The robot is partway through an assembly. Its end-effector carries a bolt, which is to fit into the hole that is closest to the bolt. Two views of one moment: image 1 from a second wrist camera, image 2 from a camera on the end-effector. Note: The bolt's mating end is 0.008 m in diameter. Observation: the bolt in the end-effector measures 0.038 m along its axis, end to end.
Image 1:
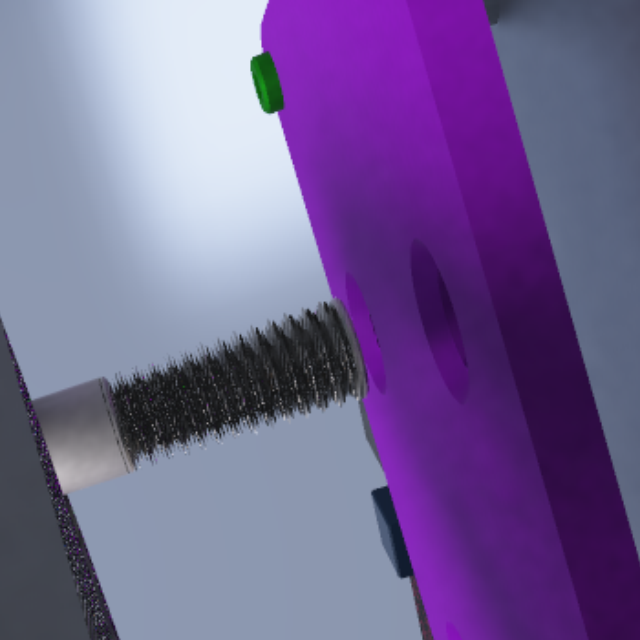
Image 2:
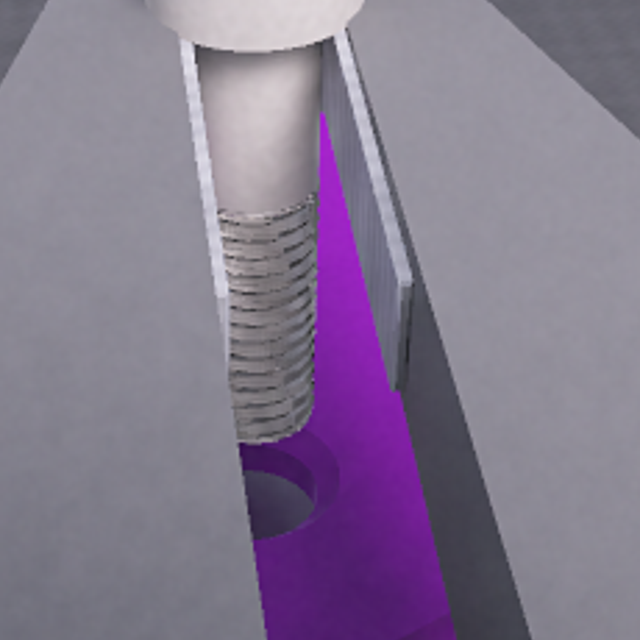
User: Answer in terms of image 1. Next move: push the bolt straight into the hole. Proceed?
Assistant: Yes. It's lined up and straight, so guide it straight in.
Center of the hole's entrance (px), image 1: x=438, y=322
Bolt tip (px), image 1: x=353, y=346
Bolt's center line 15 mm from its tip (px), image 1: x=153, y=412
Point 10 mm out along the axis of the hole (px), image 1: x=300, y=368
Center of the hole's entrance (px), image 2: x=247, y=474
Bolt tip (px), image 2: x=253, y=407
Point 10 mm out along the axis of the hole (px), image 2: x=246, y=359
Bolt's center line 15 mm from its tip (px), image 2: x=253, y=219
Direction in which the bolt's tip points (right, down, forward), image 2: [0.06, 0.81, 0.58]
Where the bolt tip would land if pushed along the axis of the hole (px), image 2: x=253, y=476
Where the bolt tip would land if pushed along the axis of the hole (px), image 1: x=438, y=318
